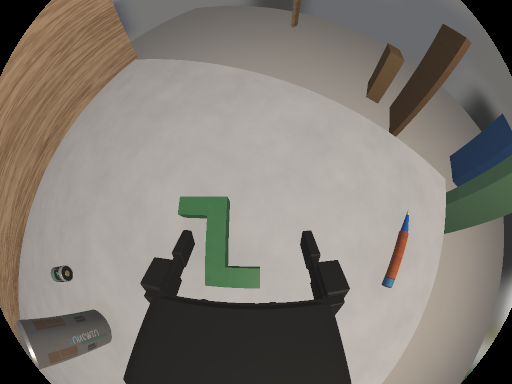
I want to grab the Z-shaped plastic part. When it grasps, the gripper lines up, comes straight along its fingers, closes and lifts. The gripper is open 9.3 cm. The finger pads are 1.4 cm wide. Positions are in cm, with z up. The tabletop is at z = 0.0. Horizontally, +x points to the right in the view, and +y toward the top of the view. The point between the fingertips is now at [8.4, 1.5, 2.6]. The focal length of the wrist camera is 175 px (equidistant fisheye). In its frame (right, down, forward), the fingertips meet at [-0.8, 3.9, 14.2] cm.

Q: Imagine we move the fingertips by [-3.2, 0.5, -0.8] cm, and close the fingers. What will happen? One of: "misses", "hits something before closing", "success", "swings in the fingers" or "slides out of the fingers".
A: success
